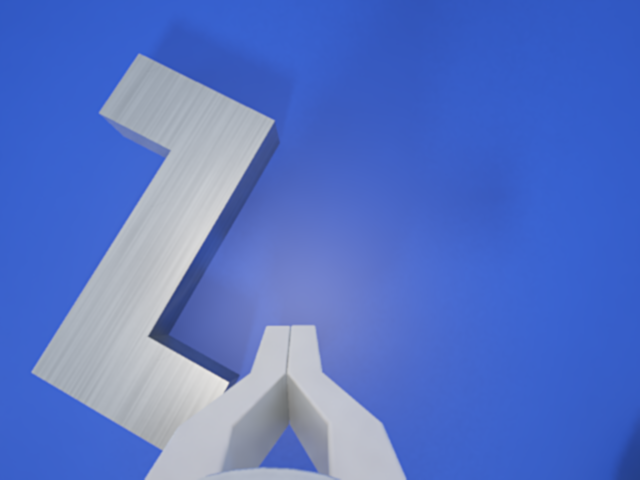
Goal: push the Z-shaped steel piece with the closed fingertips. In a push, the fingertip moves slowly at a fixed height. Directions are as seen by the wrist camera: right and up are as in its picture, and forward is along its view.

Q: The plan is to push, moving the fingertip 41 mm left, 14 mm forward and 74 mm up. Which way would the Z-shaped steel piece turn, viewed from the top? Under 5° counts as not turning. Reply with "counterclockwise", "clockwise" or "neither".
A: counterclockwise

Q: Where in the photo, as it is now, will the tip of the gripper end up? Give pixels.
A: [182, 136]

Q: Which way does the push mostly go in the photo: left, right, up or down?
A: up

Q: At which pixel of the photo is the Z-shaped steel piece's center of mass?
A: [169, 244]

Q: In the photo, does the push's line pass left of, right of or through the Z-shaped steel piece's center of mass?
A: Right of it
